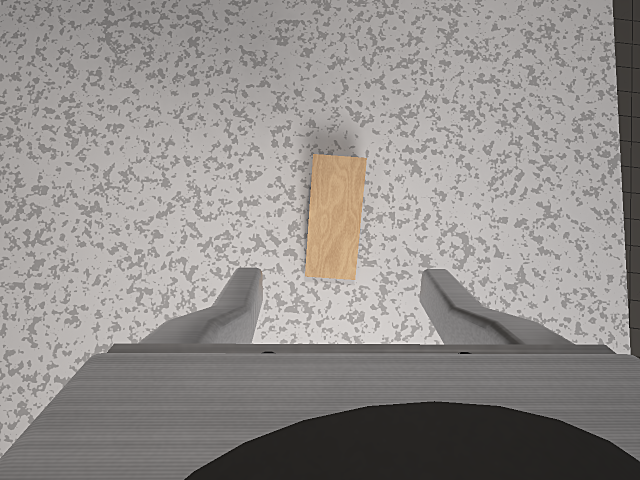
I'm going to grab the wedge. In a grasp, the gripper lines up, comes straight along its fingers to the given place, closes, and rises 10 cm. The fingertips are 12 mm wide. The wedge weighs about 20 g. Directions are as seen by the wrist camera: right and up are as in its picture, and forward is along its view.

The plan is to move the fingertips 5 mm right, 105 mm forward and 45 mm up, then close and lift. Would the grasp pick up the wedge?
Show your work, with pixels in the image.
Open fingertips: [298, 186] and [383, 187]
Their height above the table: 28 mm
Way in: clear.
Between the pads: nothing. They close 6 mm short of it.
Answer: No
